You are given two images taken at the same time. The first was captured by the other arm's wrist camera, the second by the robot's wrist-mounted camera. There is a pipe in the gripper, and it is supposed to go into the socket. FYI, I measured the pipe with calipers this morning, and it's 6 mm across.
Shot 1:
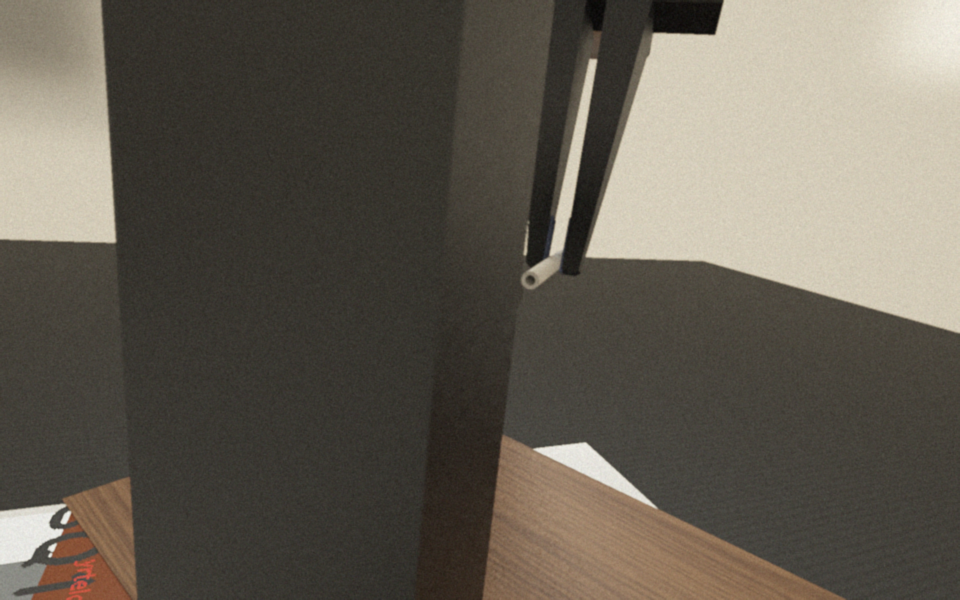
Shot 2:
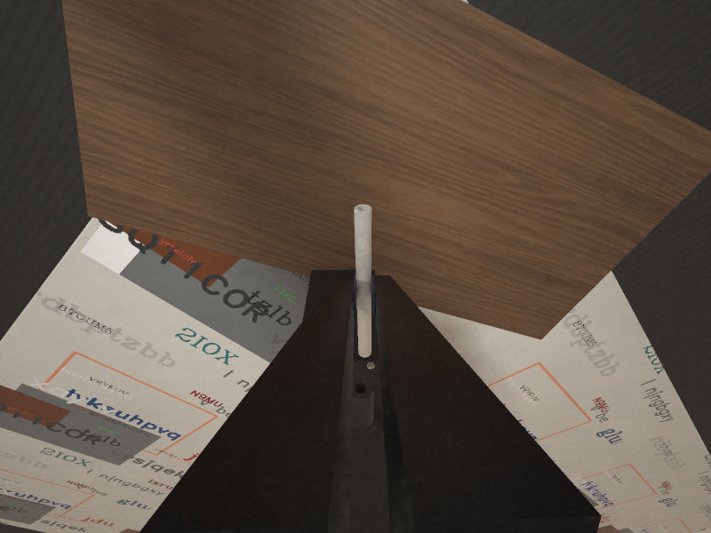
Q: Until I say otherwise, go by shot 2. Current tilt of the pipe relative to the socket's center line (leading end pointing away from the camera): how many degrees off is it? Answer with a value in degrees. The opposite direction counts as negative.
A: +0.1
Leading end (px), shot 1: (530, 280)
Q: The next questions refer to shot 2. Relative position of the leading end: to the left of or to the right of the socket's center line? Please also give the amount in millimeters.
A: Right, 2.2 mm
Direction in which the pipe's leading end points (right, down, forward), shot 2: [0.01, 0.80, 0.60]
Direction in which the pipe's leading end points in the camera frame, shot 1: [-0.32, 0.21, -0.92]
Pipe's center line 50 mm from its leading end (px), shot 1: (559, 259)
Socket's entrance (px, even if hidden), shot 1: (500, 290)
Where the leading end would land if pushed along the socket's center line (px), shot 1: (507, 296)
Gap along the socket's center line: 26.5 mm
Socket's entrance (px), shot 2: (360, 387)
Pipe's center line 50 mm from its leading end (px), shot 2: (363, 266)
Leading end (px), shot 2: (364, 352)
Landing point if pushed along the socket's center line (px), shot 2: (364, 385)
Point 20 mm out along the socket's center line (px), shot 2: (360, 363)
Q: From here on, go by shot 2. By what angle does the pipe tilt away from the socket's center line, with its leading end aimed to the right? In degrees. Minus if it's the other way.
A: +0.5
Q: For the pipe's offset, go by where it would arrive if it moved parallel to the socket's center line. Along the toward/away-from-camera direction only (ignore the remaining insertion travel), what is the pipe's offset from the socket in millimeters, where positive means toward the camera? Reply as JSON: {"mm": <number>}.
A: {"mm": -1.2}
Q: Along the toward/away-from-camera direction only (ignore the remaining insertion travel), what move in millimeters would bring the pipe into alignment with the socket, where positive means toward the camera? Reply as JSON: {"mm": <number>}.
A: {"mm": 1.2}
